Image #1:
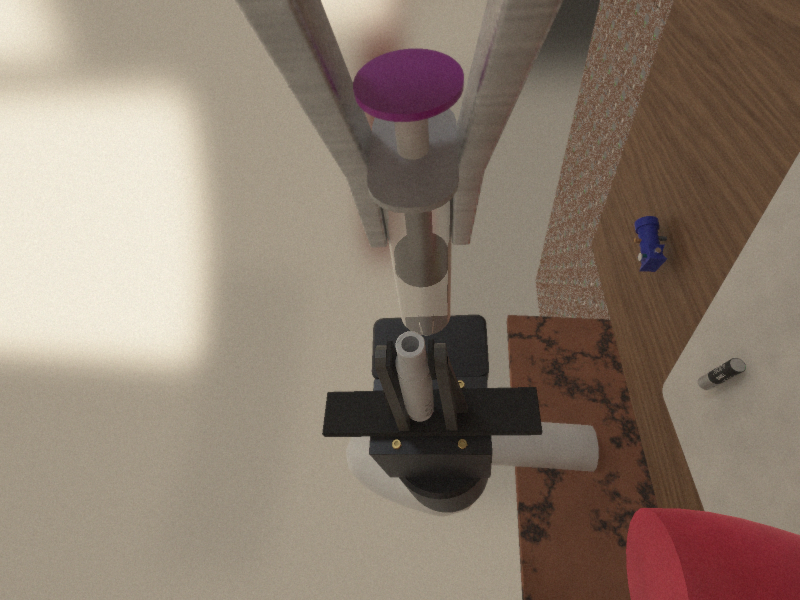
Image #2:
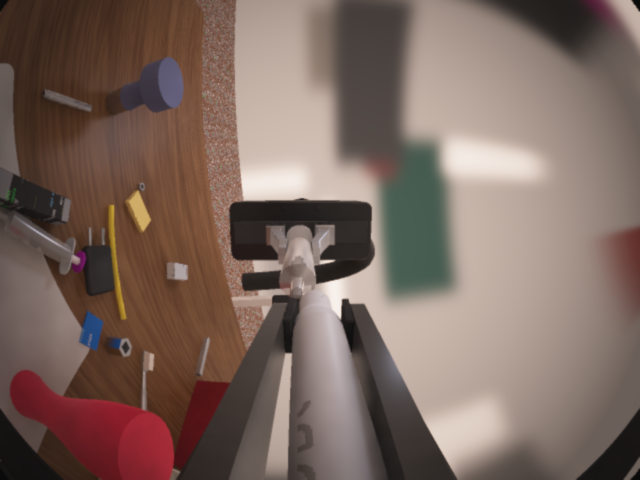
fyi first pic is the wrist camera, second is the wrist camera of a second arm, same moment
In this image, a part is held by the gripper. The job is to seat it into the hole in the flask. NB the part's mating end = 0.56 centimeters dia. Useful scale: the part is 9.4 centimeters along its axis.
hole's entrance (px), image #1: (410, 344)
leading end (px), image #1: (427, 330)
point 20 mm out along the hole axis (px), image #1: (406, 317)
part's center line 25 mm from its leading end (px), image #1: (424, 291)
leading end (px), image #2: (297, 292)
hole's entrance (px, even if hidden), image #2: (314, 303)
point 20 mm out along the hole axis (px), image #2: (312, 284)
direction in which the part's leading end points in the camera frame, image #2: [0.07, 0.19, -0.98]
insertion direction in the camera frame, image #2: [0.07, 0.19, -0.98]
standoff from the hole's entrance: 10 mm
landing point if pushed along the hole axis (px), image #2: (296, 303)
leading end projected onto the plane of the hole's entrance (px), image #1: (427, 342)
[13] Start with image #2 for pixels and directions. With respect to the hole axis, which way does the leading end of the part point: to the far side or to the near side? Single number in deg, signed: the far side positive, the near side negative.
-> 0
